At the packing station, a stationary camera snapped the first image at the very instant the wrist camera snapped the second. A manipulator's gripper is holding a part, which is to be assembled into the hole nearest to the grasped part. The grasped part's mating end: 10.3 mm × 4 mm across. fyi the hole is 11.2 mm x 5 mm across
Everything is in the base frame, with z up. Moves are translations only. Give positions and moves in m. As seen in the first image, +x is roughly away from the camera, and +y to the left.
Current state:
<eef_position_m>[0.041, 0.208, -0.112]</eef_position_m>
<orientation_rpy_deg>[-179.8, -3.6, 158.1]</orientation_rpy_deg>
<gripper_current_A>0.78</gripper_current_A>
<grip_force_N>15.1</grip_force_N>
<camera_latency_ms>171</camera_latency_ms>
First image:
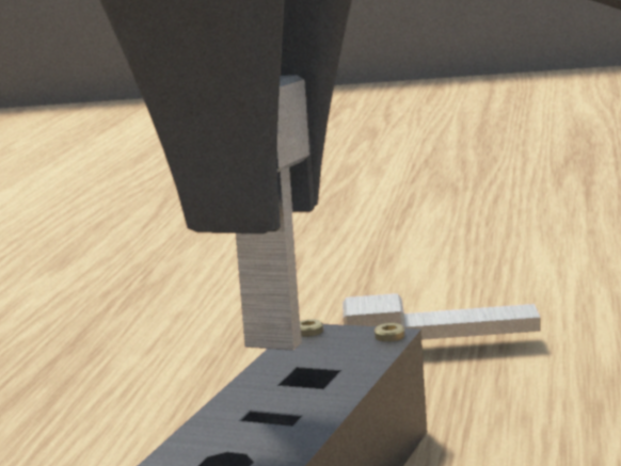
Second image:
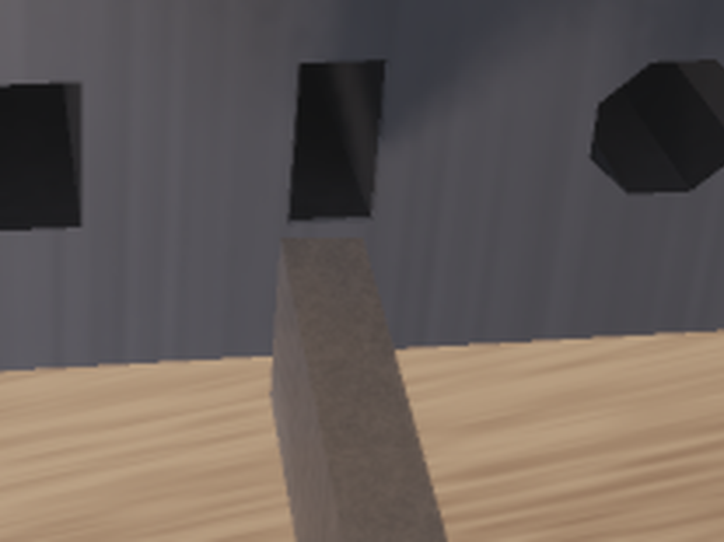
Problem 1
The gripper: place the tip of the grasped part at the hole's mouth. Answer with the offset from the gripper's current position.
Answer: [-0.004, 0.002, -0.013]
